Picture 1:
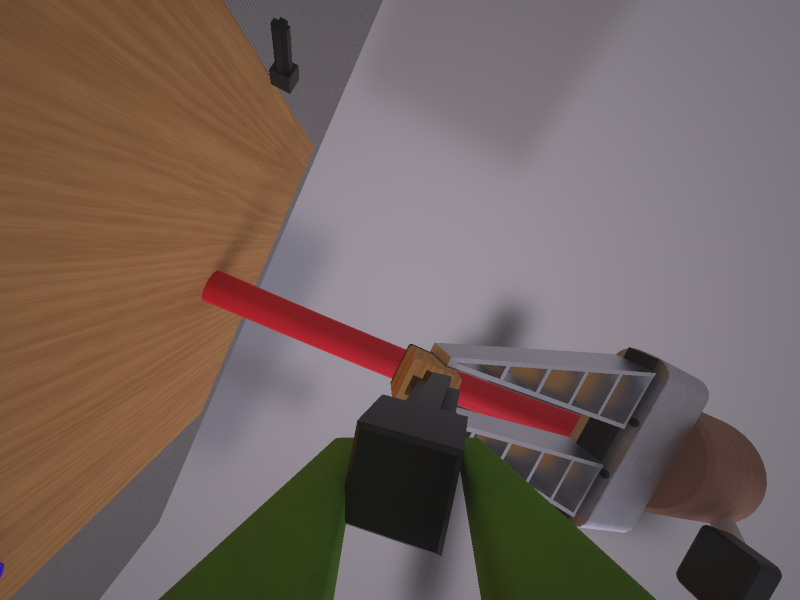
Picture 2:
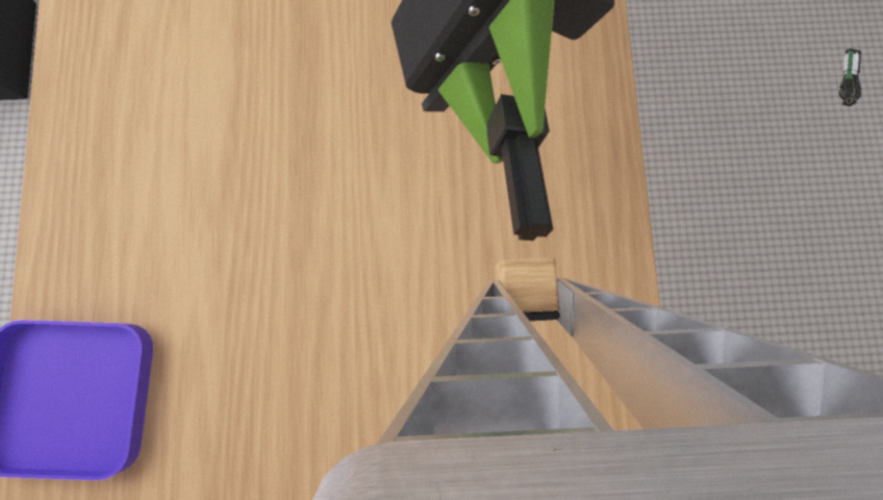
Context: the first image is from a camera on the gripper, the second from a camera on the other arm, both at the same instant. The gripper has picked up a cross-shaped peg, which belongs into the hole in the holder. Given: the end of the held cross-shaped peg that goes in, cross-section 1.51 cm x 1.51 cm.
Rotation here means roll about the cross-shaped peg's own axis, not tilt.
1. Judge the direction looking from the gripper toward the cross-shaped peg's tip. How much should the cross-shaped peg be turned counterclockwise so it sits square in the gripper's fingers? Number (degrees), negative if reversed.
11
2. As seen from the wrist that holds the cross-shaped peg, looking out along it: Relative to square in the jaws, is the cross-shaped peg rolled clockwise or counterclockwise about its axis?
Clockwise
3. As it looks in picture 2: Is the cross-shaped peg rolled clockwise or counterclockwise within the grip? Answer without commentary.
Counterclockwise
